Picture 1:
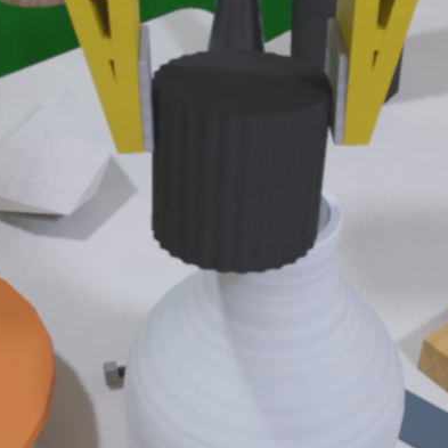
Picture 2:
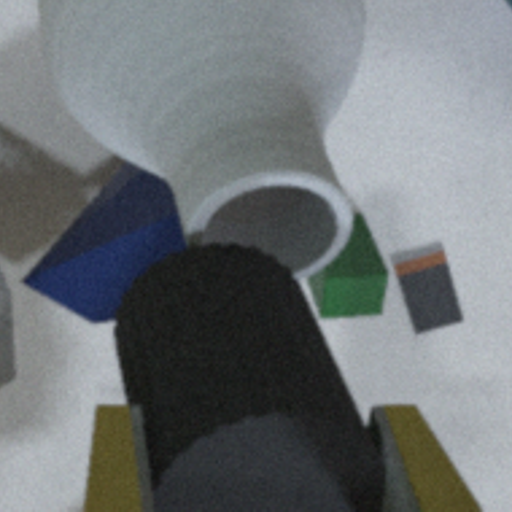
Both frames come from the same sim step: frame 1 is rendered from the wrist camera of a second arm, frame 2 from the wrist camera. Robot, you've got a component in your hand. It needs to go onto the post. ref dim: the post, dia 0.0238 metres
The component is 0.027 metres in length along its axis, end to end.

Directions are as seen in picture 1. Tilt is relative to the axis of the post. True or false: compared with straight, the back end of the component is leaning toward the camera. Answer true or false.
false
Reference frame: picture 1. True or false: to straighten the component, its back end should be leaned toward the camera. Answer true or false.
true
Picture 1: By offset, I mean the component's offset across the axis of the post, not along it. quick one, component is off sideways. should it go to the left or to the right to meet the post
to the right
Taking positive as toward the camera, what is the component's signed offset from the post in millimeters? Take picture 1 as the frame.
+12.5 mm
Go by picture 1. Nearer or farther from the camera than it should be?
nearer
